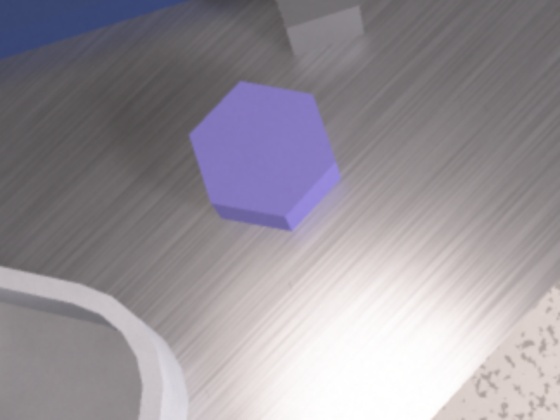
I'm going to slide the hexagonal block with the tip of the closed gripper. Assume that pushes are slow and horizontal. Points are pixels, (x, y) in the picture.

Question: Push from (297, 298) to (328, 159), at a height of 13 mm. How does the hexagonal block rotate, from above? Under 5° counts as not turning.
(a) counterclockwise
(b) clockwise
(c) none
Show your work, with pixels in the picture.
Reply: In the picture, it goes mostly up.
The center of mass is at (266, 157).
The push's line passes right of the center of mass.
Pushing up, right of the center of mass, turns it counterclockwise.
Answer: a
